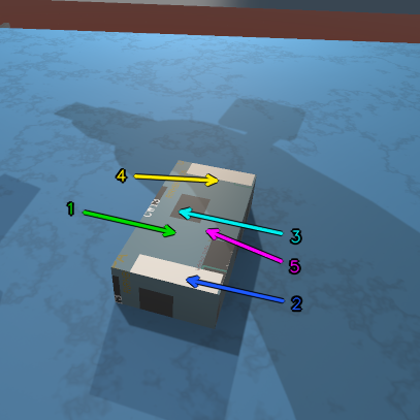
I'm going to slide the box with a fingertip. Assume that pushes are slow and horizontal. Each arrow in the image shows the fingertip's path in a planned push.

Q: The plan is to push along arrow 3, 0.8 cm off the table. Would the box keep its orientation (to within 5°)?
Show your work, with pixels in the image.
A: The push goes from (281, 233) to (181, 211).
In the image, it goes mostly left.
The center of mass is at (193, 231).
The push's line passes above the center of mass.
Pushing left, above the center of mass, turns it counterclockwise.
Answer: No.
